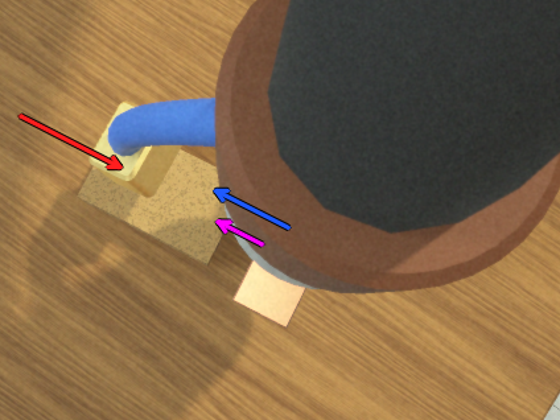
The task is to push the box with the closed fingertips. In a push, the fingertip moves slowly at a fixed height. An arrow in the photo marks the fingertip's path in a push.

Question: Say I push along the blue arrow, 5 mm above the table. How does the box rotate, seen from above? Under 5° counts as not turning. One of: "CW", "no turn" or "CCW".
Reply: CCW
